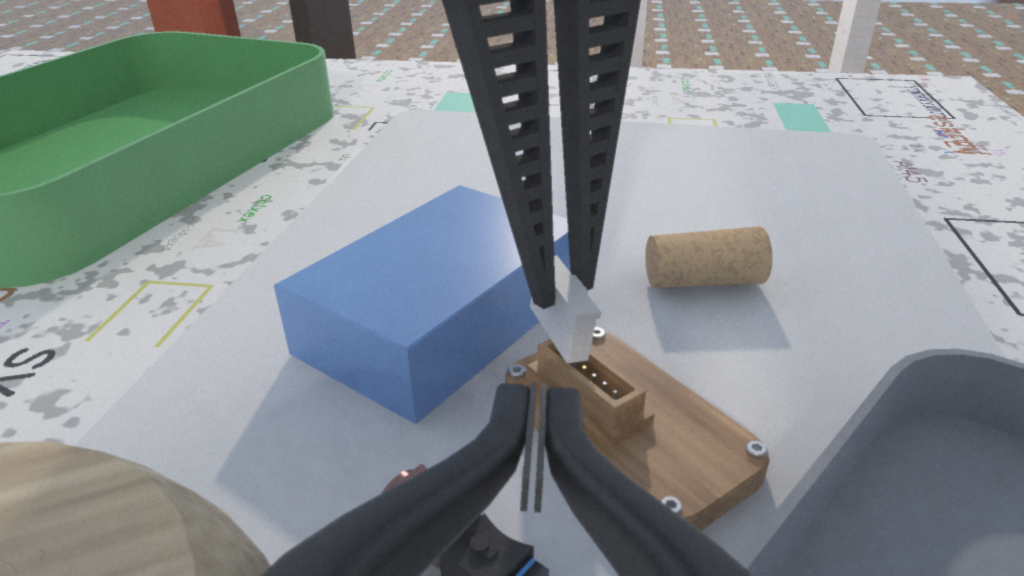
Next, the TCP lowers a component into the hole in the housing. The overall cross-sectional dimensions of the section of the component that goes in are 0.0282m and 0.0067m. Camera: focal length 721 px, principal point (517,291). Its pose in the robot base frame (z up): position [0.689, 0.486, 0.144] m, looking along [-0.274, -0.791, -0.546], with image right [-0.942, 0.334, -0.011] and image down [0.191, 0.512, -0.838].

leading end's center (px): (557,332)
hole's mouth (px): (589,366)
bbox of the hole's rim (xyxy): [546, 336, 636, 400]
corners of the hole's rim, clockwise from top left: (546,345), (566,336), (636,389), (615,400)
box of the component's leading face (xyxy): [529, 304, 588, 364]
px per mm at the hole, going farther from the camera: 2.3
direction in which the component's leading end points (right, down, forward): [-0.11, 0.84, 0.53]
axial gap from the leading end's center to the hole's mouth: 2 mm
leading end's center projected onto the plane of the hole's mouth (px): (557,338)

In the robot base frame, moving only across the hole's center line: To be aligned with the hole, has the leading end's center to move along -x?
yes

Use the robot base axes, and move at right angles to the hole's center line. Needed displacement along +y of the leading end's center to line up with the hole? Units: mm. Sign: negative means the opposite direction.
+15

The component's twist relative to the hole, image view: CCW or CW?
CW

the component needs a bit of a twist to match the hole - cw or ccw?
ccw

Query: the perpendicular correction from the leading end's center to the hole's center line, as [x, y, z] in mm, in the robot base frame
[-3.3, 15.0, 0.0]

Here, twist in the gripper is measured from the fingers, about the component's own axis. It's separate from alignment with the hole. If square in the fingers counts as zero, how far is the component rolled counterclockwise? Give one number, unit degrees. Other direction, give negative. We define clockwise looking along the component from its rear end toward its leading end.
-16

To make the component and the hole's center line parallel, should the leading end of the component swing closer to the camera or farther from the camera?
farther

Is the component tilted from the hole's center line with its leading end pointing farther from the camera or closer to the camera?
closer

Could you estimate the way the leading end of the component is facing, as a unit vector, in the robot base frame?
[0.12, -0.03, -0.99]

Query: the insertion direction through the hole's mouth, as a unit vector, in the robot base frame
[0.00, 0.00, -1.00]

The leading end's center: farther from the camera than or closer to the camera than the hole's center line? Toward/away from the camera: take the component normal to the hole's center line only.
farther

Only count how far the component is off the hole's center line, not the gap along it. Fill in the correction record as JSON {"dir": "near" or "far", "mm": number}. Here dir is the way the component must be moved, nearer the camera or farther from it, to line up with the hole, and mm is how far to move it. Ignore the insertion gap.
{"dir": "near", "mm": 12}
